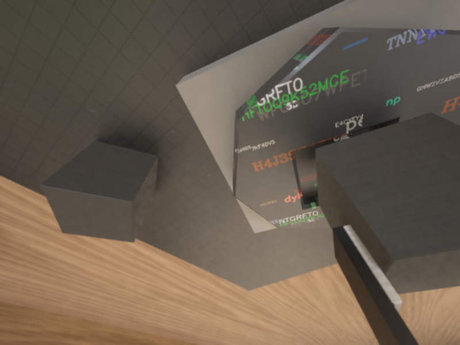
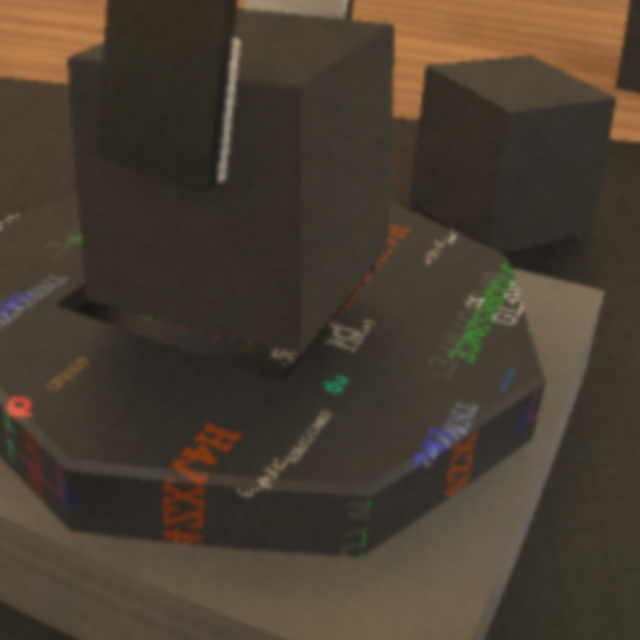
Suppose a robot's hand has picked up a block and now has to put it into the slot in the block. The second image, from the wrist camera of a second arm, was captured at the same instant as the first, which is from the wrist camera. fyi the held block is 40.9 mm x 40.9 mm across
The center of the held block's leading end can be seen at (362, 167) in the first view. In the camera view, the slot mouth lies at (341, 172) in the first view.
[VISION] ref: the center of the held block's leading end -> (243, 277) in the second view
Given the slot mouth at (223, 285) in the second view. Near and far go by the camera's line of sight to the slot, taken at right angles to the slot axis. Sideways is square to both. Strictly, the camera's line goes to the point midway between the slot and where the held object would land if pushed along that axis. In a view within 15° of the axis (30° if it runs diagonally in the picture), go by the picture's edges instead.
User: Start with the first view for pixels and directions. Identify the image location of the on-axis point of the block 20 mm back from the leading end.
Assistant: (393, 201)

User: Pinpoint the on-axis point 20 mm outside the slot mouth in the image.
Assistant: (365, 201)

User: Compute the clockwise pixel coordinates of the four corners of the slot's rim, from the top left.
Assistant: (295, 153), (394, 122), (380, 188), (305, 207)

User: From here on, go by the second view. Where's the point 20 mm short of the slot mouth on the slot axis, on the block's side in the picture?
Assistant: (227, 191)

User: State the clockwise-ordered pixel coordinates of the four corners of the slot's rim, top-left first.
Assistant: (70, 303), (183, 217), (365, 267), (276, 372)

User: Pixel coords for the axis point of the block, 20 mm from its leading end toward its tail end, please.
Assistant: (241, 175)

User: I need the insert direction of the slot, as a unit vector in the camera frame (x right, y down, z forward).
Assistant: [-0.07, 0.93, 0.35]

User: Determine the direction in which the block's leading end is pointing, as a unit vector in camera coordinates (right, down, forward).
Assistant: [0.00, 0.95, 0.32]

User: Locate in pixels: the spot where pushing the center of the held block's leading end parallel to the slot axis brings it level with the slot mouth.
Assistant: (242, 308)

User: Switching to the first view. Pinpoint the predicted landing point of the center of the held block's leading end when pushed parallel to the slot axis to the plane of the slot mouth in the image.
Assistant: (353, 159)

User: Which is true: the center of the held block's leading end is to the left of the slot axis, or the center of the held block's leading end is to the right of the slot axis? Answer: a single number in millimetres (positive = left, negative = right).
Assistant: -8.2

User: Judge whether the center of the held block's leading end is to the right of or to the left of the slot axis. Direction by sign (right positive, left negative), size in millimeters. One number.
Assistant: 8.2

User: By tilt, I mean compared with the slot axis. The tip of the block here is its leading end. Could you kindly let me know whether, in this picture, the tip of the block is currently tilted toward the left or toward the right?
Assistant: The tip is tilted toward the right.

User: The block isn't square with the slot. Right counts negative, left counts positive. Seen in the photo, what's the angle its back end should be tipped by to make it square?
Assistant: -2°

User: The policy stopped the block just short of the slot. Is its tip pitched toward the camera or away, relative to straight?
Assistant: Its tip is pitched toward the camera.

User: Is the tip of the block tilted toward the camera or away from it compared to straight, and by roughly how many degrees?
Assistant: Toward the camera, 4°

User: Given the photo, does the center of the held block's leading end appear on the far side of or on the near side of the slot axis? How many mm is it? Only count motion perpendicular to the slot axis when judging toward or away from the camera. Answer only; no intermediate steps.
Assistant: 3.4 mm to the near side

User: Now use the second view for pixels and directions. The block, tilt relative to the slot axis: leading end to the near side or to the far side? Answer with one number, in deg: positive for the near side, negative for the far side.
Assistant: 2

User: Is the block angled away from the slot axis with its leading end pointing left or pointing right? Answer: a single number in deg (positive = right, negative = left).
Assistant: 4

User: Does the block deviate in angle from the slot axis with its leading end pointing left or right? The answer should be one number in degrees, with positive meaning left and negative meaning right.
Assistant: -4
